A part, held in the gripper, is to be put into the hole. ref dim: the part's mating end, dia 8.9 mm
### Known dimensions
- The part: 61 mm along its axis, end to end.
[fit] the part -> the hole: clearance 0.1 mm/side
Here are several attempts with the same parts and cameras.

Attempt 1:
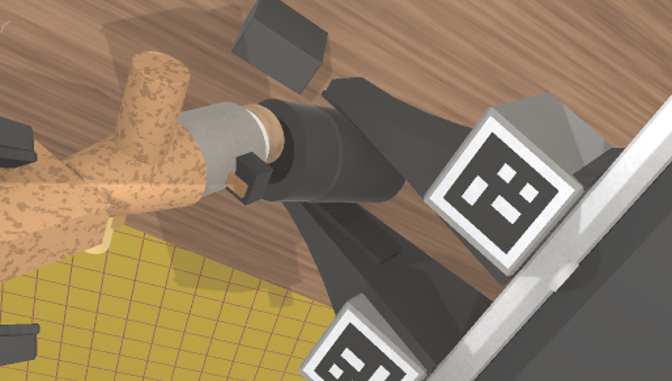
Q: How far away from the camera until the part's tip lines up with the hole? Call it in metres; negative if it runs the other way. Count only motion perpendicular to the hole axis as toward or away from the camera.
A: -0.0006
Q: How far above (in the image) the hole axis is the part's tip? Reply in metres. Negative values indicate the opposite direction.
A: 0.0024
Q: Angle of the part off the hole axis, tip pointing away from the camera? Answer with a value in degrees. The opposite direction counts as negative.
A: 9
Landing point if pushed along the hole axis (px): (269, 134)
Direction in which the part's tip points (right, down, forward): [0.41, -0.37, 0.83]
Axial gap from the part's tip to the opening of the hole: 0.0015 m

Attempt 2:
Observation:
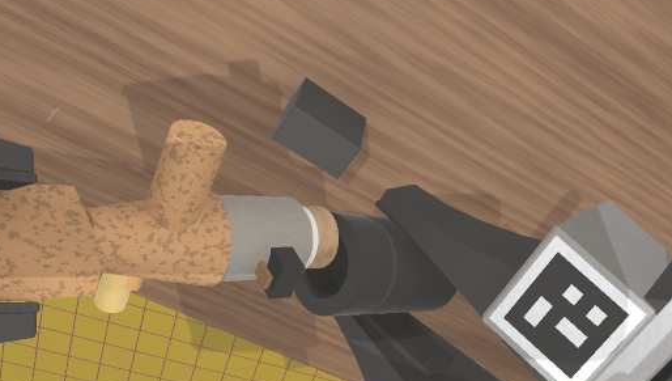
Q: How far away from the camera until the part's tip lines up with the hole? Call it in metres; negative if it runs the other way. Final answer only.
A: 0.0001
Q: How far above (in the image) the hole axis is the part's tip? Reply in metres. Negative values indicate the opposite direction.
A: 0.0038
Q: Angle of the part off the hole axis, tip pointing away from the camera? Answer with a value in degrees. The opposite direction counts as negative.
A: -7
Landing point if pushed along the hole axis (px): (325, 237)
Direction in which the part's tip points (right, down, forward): [0.66, -0.05, 0.75]
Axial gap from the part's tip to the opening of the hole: 0.0007 m

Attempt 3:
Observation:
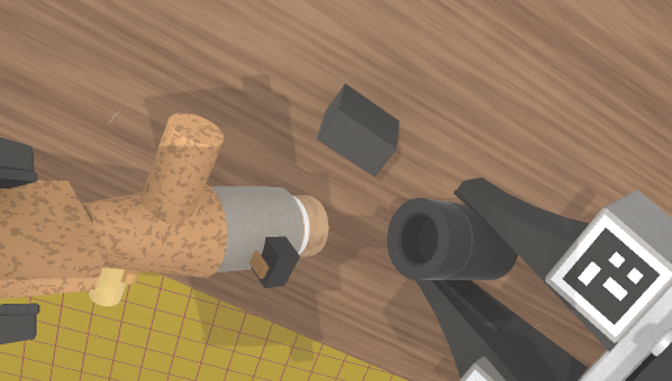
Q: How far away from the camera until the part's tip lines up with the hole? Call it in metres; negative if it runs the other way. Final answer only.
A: 0.0058
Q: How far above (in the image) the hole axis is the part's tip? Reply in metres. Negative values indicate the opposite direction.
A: 0.0008
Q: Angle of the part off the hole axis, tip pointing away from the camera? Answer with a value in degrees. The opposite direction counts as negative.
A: -3
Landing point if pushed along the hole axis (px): (441, 236)
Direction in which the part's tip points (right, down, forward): [0.61, -0.08, 0.79]
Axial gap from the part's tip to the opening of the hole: 0.0305 m

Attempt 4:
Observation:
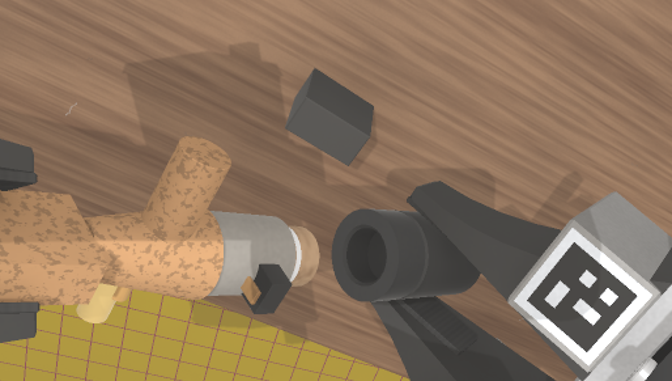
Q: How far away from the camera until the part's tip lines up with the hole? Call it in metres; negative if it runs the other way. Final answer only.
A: 0.0000
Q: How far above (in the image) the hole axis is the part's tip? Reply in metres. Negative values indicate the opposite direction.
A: 0.0000
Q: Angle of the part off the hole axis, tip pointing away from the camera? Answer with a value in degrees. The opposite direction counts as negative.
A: 0
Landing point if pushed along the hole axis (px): (364, 255)
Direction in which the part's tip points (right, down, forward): [0.56, 0.01, 0.83]
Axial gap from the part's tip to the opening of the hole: 0.0132 m

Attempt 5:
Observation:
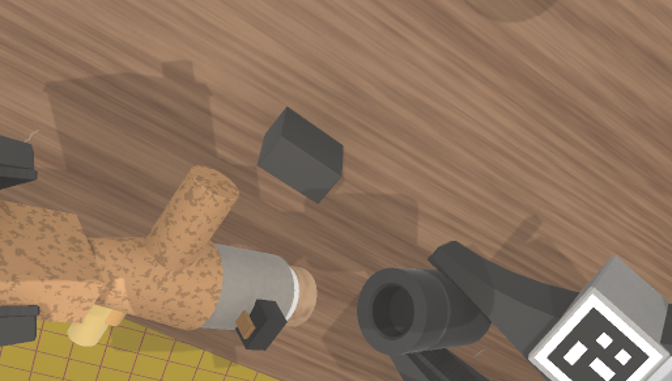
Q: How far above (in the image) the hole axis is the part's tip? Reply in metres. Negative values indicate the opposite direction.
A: 0.0028
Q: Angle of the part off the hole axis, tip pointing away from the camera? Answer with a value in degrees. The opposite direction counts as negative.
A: -5
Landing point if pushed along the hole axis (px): (390, 295)
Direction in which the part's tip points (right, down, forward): [0.55, 0.13, 0.82]
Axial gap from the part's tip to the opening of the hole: 0.0226 m

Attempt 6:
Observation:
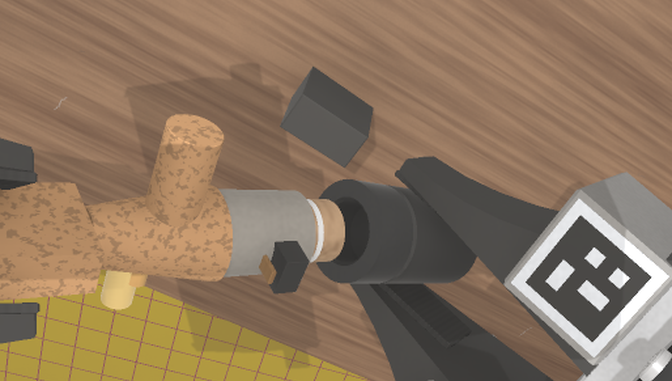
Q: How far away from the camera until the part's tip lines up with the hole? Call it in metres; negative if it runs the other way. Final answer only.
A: 0.0000
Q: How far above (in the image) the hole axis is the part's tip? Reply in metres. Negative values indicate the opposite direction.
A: 0.0000
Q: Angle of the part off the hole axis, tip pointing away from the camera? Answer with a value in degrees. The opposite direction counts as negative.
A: -10
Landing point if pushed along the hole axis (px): (344, 231)
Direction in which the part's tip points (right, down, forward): [0.70, -0.07, 0.71]
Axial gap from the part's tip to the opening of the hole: 0.0031 m

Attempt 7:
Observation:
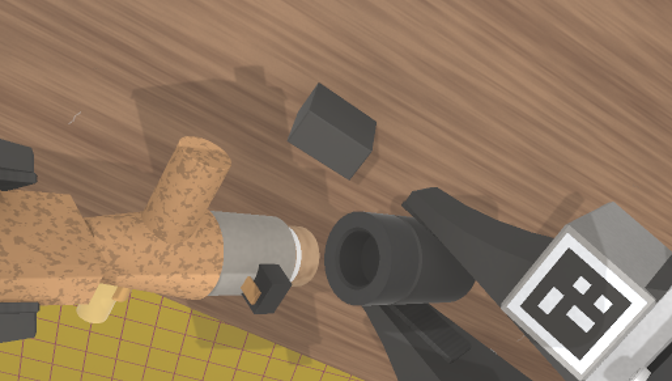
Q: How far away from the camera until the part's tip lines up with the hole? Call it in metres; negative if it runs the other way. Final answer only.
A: 0.0000
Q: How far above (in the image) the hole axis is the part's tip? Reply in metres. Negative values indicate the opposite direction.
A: 0.0000
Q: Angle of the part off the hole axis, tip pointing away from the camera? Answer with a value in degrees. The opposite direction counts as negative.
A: 0
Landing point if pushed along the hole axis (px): (356, 258)
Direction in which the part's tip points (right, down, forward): [0.56, 0.01, 0.83]
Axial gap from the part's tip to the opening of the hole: 0.0116 m

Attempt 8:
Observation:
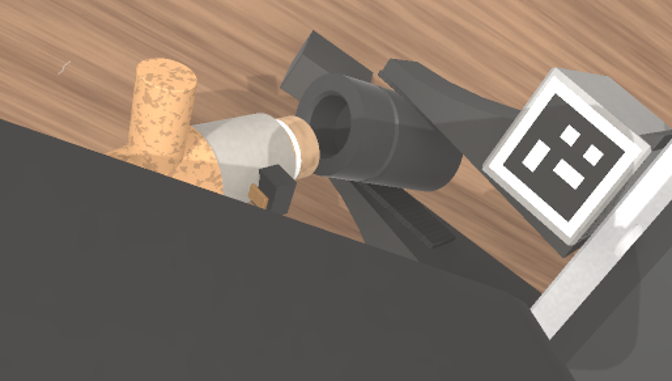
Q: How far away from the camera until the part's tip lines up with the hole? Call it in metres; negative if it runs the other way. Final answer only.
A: 0.0000
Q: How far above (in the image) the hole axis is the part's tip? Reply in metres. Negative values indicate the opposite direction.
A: -0.0039
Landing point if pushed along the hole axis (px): (322, 150)
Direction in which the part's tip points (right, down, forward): [0.58, -0.32, 0.75]
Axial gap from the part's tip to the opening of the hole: 0.0043 m
